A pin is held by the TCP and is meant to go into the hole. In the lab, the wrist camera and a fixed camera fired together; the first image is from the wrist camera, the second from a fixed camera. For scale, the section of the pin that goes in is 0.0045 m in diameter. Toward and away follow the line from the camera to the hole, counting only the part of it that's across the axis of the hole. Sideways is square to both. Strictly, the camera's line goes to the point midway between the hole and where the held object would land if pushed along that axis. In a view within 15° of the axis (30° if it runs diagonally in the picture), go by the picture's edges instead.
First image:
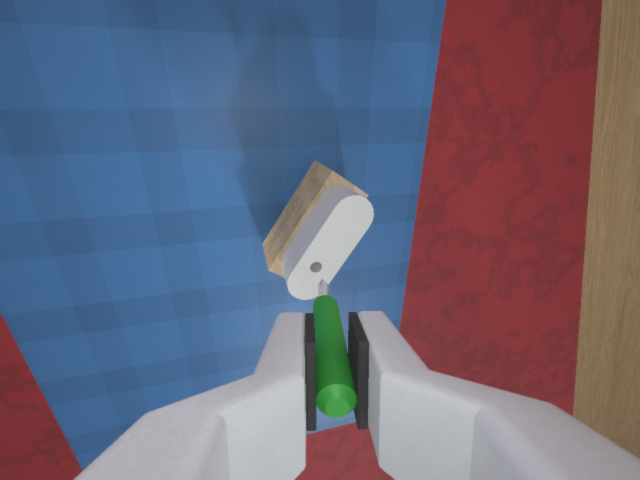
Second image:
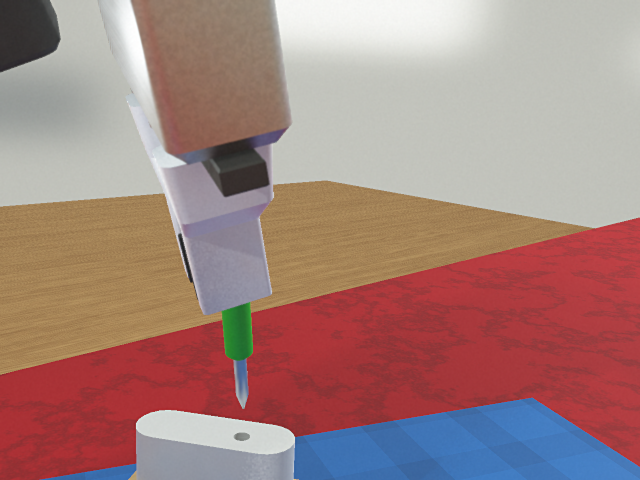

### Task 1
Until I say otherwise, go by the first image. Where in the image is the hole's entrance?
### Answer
[316, 267]

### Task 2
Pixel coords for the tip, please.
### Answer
[322, 279]

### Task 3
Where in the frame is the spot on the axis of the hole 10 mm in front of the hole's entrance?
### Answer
[321, 277]

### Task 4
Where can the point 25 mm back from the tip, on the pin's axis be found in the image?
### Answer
[325, 306]

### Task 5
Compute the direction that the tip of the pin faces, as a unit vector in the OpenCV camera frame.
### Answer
[-0.02, -0.27, 0.96]

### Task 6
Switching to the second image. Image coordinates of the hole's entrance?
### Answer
[241, 436]

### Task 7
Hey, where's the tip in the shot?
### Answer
[243, 408]

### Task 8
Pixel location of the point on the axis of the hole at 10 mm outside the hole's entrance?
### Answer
[242, 411]

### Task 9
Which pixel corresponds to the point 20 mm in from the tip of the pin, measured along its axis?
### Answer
[240, 363]

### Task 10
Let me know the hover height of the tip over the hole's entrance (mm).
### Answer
11

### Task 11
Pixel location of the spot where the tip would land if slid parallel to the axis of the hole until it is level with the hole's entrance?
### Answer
[242, 436]

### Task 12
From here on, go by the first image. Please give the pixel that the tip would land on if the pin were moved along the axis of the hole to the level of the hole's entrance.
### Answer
[316, 267]

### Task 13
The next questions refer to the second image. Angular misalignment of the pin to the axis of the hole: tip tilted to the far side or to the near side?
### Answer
Far side

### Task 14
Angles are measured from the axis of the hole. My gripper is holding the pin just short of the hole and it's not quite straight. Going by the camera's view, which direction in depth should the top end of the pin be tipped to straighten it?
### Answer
Away from the camera

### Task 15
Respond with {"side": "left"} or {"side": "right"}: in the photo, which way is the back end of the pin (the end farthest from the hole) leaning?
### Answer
{"side": "left"}

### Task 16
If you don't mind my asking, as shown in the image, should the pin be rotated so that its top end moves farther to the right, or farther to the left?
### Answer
Its top end should move 4° farther to the right.

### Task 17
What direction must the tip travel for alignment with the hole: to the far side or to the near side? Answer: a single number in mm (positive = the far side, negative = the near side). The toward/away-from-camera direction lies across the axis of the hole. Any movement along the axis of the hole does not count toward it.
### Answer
0

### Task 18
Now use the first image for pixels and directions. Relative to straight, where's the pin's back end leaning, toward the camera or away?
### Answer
It's leaning toward the camera.

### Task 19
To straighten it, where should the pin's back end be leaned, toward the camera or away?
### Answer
It should be leaned away from the camera.
